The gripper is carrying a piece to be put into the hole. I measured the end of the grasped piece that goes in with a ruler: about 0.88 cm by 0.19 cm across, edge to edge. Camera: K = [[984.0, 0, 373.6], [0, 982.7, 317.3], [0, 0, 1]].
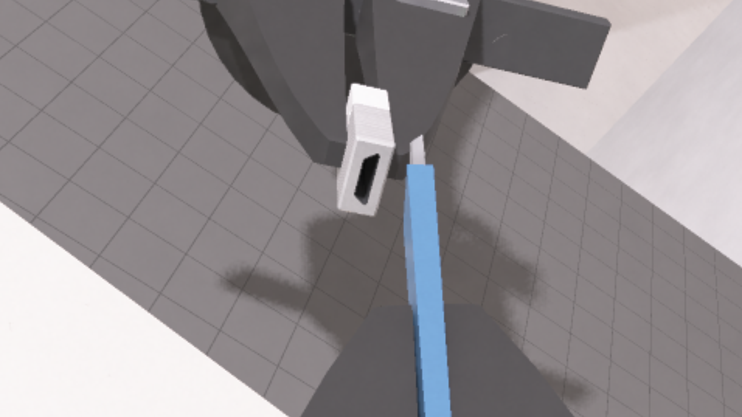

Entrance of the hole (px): (366, 178)
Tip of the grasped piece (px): (415, 159)
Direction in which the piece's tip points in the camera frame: [0.01, -0.54, 0.84]
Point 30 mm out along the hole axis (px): (374, 276)
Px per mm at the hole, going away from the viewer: 5.5
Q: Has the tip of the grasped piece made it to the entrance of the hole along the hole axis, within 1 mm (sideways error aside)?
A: Yes
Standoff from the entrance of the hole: 0 mm
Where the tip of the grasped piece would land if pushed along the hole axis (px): (415, 158)
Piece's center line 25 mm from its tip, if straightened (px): (429, 236)
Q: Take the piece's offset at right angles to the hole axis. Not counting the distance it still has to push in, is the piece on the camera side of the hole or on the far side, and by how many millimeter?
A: On the camera side, 2 mm.
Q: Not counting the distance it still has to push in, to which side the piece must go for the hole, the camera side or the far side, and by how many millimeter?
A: To the far side, 2 mm.
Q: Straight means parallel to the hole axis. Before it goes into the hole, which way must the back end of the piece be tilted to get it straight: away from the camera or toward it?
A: The back end must be tilted 2° away from the camera.
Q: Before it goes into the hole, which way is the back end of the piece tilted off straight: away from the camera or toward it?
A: The back end is tilted 2° toward the camera.
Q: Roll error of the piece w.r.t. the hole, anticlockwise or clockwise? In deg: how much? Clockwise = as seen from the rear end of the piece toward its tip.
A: 12° anticlockwise
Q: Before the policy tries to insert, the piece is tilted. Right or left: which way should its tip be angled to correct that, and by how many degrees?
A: Left, 3 degrees
